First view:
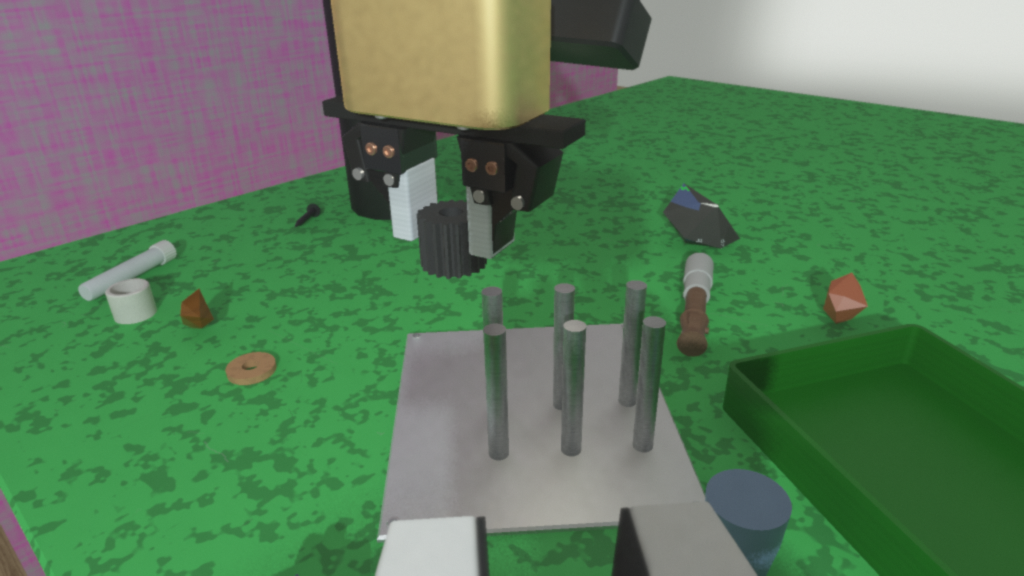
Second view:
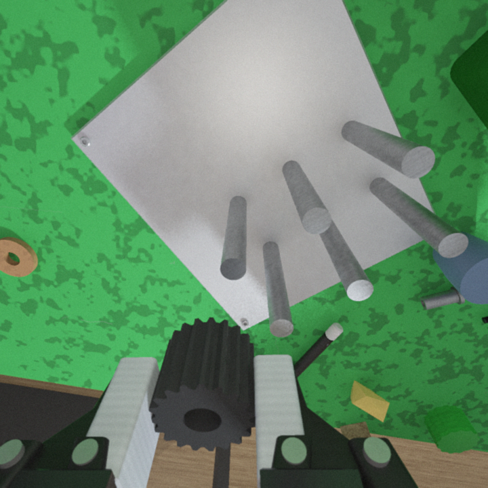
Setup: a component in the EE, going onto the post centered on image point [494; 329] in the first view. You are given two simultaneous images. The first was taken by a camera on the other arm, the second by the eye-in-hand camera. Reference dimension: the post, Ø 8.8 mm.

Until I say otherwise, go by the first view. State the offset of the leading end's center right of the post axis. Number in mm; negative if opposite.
-14.5
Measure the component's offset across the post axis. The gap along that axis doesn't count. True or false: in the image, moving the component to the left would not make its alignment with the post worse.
False
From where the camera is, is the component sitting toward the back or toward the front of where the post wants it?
back
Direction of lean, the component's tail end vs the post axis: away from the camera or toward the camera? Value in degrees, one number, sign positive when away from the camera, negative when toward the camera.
-0.2
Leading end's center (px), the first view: [454, 263]
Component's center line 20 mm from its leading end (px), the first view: [451, 216]
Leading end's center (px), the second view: [211, 350]
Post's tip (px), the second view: [281, 328]
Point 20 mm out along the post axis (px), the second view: [287, 373]
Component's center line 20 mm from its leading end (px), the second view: [203, 412]
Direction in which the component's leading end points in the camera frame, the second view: [0.02, -0.47, 0.88]
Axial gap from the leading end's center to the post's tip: 18.9 mm
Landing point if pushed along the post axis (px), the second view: [216, 309]
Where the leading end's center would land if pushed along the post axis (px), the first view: [456, 305]
